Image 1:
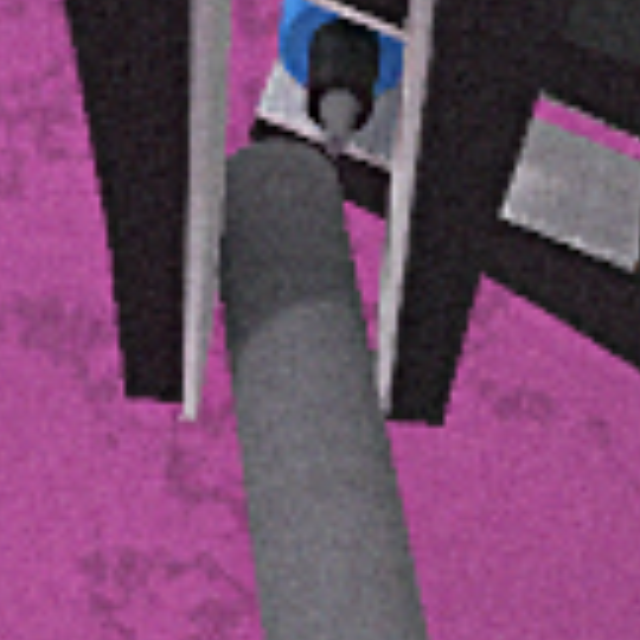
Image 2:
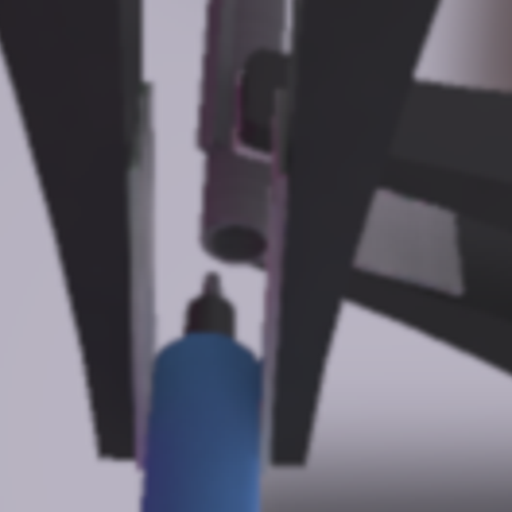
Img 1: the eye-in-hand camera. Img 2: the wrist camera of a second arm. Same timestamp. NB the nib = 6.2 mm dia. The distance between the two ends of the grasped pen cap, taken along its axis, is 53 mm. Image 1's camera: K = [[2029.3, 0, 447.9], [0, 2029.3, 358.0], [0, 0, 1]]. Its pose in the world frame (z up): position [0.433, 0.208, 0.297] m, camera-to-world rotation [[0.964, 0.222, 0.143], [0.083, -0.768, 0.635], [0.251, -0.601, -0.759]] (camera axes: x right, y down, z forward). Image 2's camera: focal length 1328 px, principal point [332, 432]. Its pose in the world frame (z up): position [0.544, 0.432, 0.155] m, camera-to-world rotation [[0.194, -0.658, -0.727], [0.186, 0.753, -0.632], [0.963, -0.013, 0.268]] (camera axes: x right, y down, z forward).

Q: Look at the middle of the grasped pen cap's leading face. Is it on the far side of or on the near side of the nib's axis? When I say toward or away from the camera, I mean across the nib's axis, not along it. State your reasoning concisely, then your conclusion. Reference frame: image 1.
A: Image 1: leading end at [272, 188], nib at [335, 146]
Image 2: leading end at [238, 243], nib at [212, 277]
Let g be the gap along the axis, d the offset away from image 1's camera, and s the offset to the right in image 1
s ≈ -4.4 mm
In image 1 it looks 3.6 mm out along the axis: 0.59 g + 0.81 d + 0.02 s = 3.6
In image 2 it looks 2.9 mm across the axis (right is positive): -0.98 d + 0.21 s = 2.9
Solving: g = 11.6 mm, d = -3.9 mm
=> near side
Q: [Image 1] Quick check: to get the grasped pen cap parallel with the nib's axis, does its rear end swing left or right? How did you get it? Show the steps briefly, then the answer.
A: Leading end at [272, 188]
30 mm back along its center line: [322, 490]
If it were straight, that would be at [234, 476]
The difference has a component of 88.6 px right
At about 15.9 px/mm, that's 88.6 / 15.9 = 5.6 mm
Its rear end leans asin(5.6 / 30) = 11° that way, so its leading end points left
=> left
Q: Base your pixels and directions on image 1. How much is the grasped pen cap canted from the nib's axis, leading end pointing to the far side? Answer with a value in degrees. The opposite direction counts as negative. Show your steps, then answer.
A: If it were straight, the grasped pen cap would be seen about 37° from end-on
It's seen about 40° from end-on
Its rear end leans 40 - 37 = 3° to the far side, so its leading end points to the near side
=> -3
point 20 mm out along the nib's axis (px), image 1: [319, 308]
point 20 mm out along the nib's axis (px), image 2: [218, 165]
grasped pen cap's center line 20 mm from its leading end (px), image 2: [245, 119]
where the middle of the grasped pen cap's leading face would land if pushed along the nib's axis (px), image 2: [236, 311]
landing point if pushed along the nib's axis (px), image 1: [284, 98]
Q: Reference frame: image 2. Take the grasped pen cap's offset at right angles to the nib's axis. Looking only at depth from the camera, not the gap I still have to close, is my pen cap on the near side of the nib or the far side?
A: It's on the far side.
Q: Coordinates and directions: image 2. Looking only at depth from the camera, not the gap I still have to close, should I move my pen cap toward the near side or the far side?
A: Toward the near side.
